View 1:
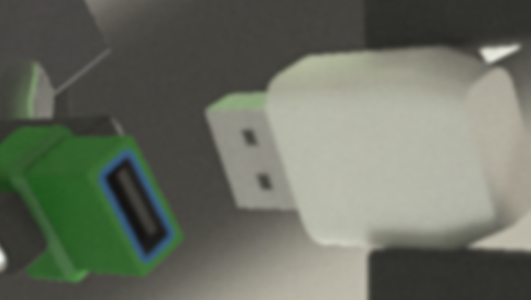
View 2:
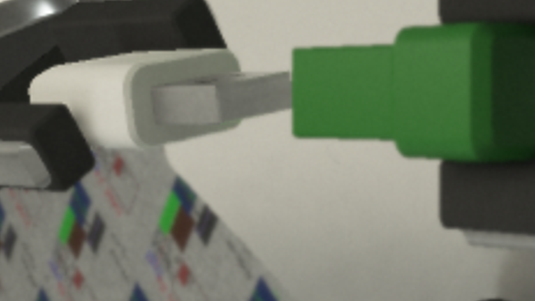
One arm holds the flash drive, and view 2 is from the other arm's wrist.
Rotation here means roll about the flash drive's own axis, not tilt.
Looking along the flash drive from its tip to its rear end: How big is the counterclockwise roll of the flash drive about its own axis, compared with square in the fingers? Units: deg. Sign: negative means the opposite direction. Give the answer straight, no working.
-25
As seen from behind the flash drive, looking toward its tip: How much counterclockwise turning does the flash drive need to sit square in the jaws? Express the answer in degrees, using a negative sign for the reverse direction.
-25
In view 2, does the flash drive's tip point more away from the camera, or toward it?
toward
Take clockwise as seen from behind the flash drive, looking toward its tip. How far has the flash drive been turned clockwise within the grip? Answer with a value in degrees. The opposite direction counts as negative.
-25
